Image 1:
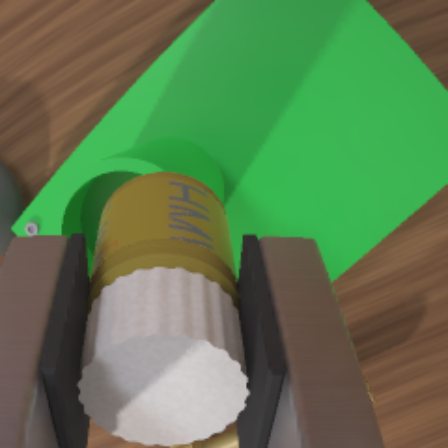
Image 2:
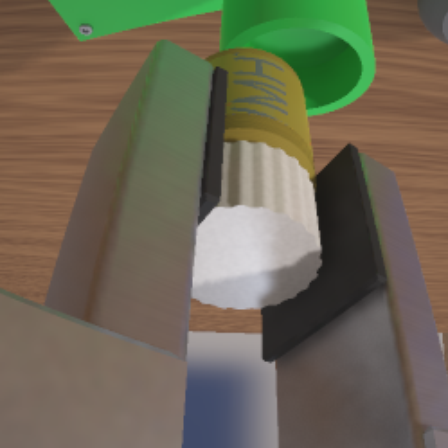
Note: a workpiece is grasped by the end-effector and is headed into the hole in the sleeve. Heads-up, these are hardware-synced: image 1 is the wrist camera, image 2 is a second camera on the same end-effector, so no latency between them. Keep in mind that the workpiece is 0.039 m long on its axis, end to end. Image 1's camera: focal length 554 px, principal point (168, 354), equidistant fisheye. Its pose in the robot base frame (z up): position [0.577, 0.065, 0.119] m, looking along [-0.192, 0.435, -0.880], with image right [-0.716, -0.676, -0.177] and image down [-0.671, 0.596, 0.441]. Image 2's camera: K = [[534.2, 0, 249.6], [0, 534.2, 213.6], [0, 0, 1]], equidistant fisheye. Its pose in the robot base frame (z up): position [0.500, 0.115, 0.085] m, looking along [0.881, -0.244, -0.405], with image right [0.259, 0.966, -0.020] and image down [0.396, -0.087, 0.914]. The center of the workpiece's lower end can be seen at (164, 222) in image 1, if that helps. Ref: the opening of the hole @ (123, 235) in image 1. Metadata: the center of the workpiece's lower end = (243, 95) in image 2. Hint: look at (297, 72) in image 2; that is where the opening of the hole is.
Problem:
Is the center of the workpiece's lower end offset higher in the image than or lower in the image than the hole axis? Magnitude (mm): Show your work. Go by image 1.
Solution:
Leading end at (164, 222), hole at (123, 235)
Gap along the axis ≈ 6.4 mm
Pushed straight in, it lands at (170, 214)
Its miss has a component of 22.6 px toward the top of the picture
Scale that way ≈ 5.2 px/mm
Offset = 22.6 / 5.2 = 4.3 mm
=> Higher, 4.3 mm
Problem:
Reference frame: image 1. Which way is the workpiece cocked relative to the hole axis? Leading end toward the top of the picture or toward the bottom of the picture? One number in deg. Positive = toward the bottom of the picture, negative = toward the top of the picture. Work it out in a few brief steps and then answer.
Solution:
Leading end at (164, 222)
30 mm back along its center line: (163, 343)
If it were straight, that would be at (119, 276)
The difference has a component of 69.6 px toward the bottom of the picture
At about 7.33 px/mm, that's 69.6 / 7.33 = 9.5 mm
Its rear end leans asin(9.5 / 30) = 18° that way, so its leading end points toward the top of the picture
=> -18
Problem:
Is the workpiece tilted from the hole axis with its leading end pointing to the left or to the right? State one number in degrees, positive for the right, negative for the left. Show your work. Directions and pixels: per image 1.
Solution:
Leading end at (164, 222)
30 mm back along its center line: (163, 343)
If it were straight, that would be at (119, 276)
The difference has a component of 39.5 px to the right
At about 7.74 px/mm, that's 39.5 / 7.74 = 5.1 mm
Its rear end leans asin(5.1 / 30) = 10° that way, so its leading end points to the left
=> -10
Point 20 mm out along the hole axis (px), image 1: (91, 267)
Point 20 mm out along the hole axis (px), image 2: (299, 164)
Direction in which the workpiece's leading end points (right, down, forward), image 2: [0.00, -0.71, 0.71]
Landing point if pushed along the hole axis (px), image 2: (244, 68)
